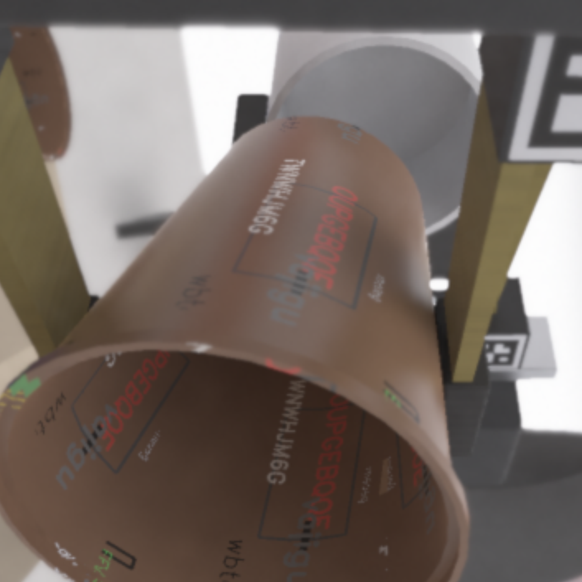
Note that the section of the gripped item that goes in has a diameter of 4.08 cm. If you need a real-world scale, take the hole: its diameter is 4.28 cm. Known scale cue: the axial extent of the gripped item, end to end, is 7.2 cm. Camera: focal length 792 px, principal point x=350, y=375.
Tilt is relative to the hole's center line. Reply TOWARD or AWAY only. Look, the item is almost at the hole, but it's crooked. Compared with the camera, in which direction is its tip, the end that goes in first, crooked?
AWAY
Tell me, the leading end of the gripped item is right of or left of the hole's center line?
left
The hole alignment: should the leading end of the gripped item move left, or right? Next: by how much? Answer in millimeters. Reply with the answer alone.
right, 12.7 mm
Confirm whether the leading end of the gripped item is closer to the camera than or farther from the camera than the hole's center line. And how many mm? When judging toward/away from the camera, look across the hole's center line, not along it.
farther, 5.0 mm
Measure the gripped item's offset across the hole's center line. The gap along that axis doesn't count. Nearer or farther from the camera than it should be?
farther
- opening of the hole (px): x=380, y=151
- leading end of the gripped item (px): x=316, y=217
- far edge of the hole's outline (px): x=379, y=238
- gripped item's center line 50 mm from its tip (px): x=259, y=404
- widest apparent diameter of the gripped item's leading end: 216 px
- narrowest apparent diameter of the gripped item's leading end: 181 px
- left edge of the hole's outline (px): x=272, y=153
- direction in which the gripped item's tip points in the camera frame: [0.13, -0.68, 0.72]
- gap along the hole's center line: 14.7 mm
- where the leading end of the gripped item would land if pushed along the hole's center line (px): x=317, y=174
